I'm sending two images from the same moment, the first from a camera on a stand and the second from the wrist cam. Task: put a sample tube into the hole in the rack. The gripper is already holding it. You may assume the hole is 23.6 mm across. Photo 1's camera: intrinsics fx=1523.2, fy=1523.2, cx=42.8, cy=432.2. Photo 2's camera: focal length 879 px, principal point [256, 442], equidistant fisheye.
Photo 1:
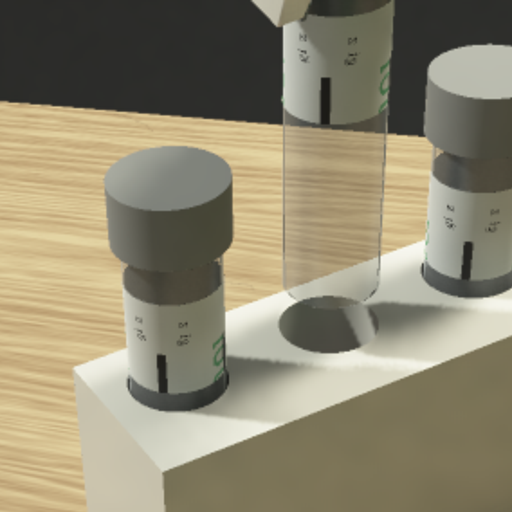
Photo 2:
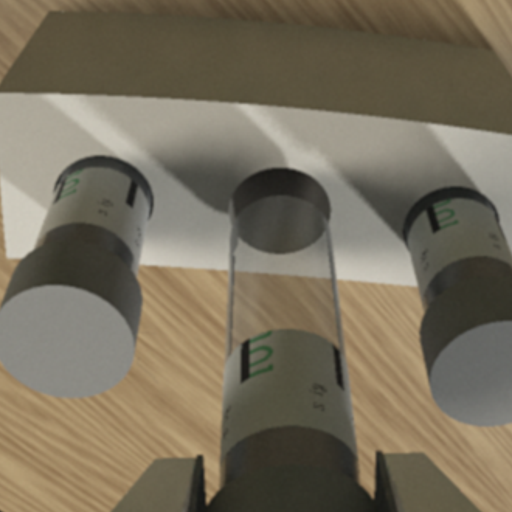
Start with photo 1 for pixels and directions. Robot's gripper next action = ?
It's lined up and straight, so push it straight in.
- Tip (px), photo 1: [330, 284]
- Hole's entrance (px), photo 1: [328, 323]
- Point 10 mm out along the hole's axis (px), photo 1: [329, 289]
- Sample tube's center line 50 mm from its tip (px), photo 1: [335, 88]
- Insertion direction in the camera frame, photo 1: [0.10, 0.77, 0.63]
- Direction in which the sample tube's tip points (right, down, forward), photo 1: [0.10, 0.77, 0.63]
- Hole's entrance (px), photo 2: [280, 212]
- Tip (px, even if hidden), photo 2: [280, 237]
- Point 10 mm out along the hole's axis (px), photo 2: [280, 234]
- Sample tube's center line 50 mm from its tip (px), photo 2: [286, 387]
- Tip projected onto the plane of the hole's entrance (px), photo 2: [279, 211]
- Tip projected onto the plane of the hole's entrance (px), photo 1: [329, 324]
